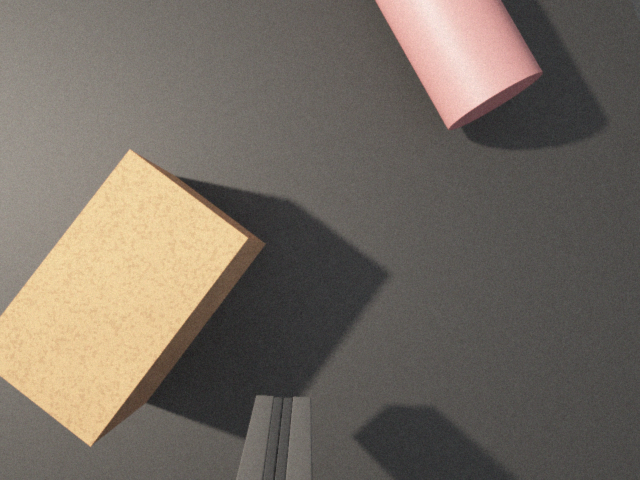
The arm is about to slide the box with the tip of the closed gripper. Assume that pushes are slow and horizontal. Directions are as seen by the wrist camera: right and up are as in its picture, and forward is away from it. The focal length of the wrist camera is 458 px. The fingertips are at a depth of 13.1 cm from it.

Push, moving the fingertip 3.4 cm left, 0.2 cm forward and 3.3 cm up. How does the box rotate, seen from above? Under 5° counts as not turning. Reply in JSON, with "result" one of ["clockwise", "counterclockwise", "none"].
{"result": "counterclockwise"}

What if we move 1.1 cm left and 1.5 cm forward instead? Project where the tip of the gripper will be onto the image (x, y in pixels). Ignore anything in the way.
(253, 398)
